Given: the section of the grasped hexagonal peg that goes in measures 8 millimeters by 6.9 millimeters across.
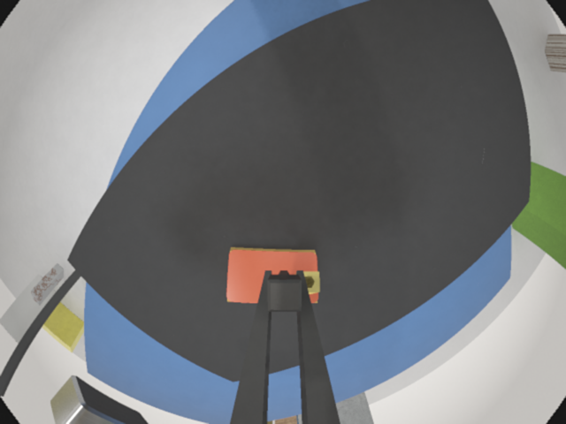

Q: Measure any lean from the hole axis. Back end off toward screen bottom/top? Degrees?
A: Toward screen bottom, 15°
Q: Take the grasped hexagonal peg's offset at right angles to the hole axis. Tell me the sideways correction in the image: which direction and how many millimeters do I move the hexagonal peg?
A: Right, 15.3 mm
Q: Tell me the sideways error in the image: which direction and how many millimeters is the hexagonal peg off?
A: Left, 15.3 mm
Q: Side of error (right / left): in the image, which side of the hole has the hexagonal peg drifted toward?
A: Left
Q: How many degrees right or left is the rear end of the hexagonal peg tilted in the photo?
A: 6° left.
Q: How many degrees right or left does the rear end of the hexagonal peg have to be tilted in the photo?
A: 6° right.
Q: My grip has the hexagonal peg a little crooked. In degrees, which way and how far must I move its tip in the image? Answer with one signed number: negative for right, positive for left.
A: 6°
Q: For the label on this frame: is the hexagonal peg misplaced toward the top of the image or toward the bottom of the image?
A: Top
